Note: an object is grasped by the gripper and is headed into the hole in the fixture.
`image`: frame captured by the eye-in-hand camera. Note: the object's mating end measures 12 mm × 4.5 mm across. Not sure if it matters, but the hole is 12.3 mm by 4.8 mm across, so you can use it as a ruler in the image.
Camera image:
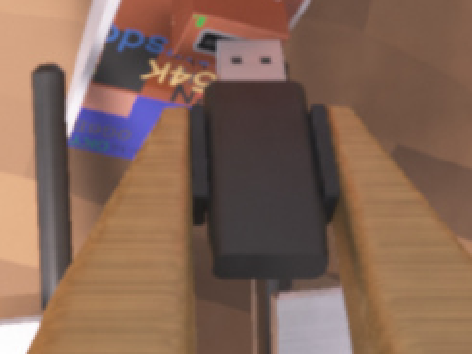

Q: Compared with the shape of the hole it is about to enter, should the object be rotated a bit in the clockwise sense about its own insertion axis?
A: Yes
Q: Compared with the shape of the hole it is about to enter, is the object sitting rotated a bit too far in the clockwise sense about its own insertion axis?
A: No
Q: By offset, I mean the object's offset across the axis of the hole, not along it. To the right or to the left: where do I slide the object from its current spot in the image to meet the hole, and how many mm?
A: To the left, 3.3 mm
